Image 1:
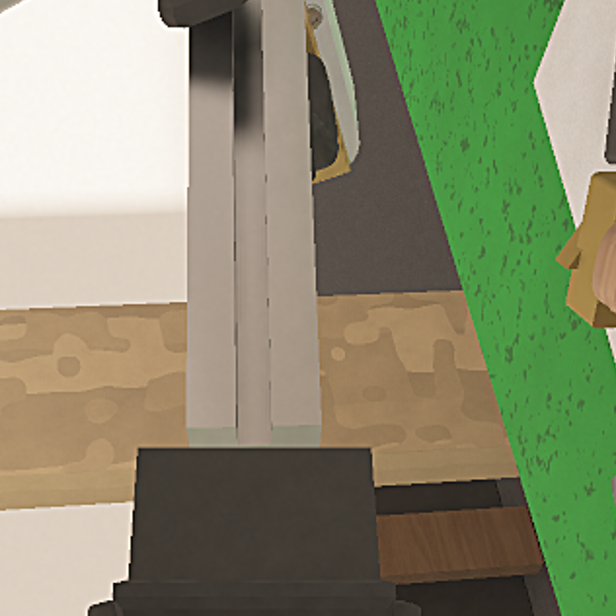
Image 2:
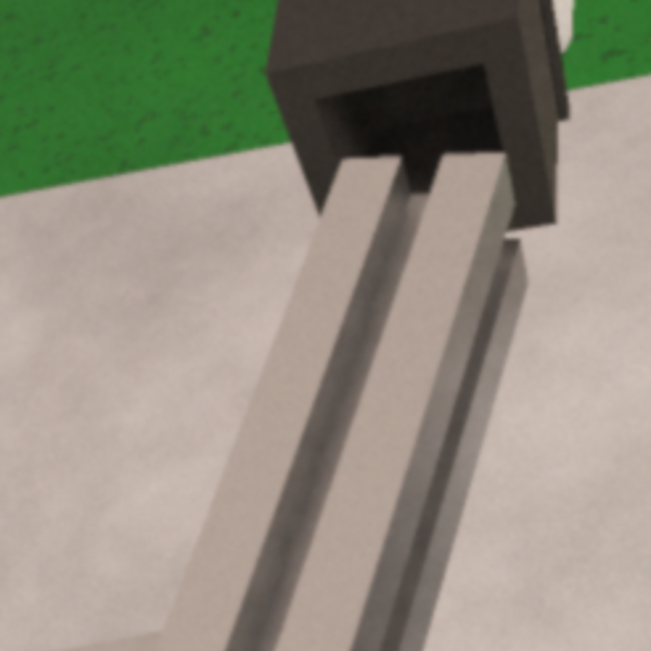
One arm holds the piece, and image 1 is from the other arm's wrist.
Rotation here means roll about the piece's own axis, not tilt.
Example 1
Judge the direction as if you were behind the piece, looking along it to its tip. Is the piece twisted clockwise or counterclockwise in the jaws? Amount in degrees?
counterclockwise, 19°

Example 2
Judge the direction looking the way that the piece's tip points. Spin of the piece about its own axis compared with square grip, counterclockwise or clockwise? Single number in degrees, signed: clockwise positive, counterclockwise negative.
-19

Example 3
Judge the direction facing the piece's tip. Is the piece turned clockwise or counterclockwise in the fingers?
clockwise
